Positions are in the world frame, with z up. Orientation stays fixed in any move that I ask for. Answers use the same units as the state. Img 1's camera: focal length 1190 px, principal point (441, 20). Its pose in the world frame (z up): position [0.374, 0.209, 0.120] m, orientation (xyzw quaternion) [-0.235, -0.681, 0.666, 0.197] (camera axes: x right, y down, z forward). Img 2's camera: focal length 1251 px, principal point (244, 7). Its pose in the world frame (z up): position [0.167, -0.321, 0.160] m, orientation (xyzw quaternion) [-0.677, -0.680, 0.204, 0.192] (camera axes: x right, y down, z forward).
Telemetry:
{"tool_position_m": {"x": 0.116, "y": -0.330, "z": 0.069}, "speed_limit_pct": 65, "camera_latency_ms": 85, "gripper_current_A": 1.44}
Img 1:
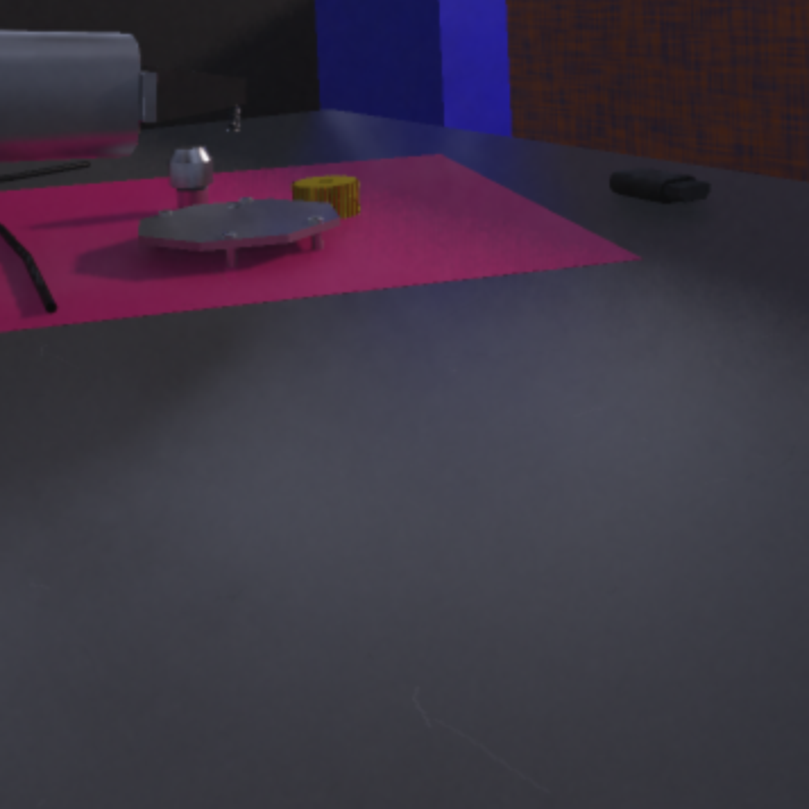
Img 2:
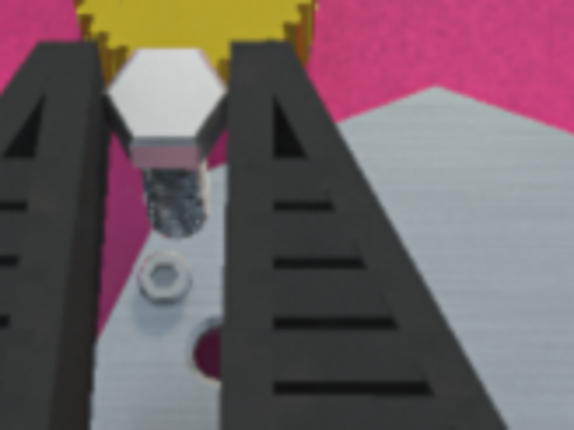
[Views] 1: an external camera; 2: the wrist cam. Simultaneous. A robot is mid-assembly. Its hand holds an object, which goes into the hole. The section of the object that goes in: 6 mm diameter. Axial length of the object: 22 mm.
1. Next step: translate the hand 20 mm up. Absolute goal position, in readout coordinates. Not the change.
{"x": 0.116, "y": -0.330, "z": 0.089}
